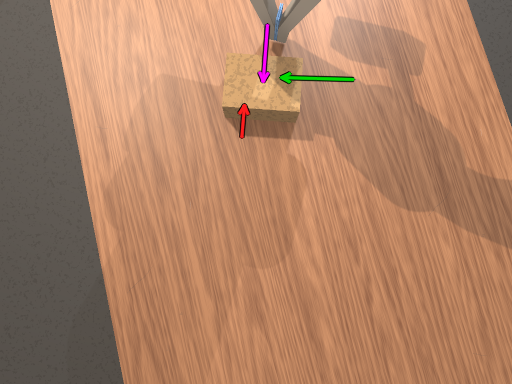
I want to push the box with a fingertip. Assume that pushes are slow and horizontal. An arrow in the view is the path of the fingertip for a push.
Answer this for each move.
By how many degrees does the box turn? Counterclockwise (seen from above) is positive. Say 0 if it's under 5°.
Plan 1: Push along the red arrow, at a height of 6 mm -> -14
